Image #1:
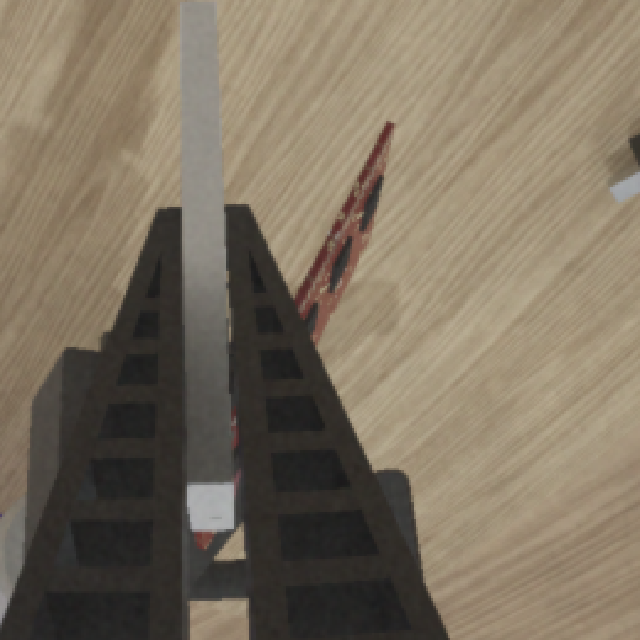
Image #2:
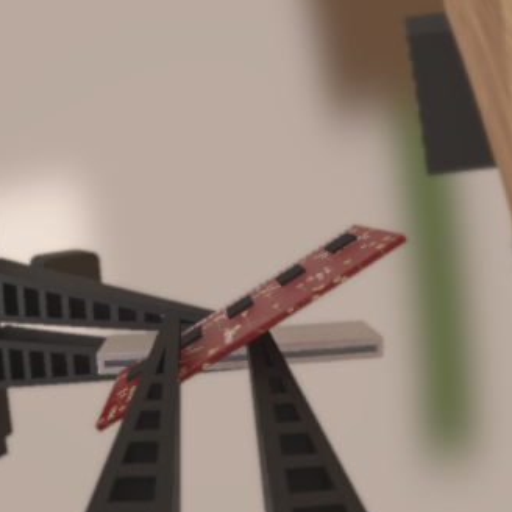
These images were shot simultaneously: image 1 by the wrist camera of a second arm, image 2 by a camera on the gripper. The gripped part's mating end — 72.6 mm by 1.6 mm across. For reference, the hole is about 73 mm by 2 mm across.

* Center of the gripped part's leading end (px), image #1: [304, 289]
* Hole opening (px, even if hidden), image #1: [207, 288]
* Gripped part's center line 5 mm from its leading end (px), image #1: [302, 303]
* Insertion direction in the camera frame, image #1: [-0.05, -0.58, -0.82]
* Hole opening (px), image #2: [242, 357]
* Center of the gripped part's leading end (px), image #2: [237, 301]
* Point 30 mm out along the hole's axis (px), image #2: [249, 391]
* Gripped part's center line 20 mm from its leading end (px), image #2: [243, 316]
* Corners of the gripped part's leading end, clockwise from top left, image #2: [124, 368], [349, 227], [352, 232], [127, 373]
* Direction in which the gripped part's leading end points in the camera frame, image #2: [-0.01, -0.12, 0.99]
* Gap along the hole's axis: 0 mm
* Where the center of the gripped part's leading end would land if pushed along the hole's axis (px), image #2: [237, 301]
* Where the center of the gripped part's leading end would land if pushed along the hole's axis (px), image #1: [304, 288]
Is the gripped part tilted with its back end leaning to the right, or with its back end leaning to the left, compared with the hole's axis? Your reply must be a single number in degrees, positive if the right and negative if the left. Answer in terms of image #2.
0
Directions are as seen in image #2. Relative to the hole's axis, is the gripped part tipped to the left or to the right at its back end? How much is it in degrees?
0°
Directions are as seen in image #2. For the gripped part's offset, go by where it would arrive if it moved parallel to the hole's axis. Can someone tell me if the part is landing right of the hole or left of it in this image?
It's landing left of it.
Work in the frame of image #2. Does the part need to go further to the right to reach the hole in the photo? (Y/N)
Y
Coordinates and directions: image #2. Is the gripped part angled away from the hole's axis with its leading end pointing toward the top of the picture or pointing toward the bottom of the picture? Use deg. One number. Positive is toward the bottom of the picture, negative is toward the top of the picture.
0
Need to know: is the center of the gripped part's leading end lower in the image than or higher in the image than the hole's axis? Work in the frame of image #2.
Higher
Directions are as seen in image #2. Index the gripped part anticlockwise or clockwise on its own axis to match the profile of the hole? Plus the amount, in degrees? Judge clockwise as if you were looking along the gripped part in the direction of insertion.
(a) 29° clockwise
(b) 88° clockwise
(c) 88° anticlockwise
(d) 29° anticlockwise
a
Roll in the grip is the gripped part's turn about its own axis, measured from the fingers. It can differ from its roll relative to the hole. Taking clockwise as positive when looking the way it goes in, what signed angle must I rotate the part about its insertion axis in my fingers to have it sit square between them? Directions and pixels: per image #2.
29°
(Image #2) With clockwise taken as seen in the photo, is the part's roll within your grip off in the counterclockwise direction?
Yes
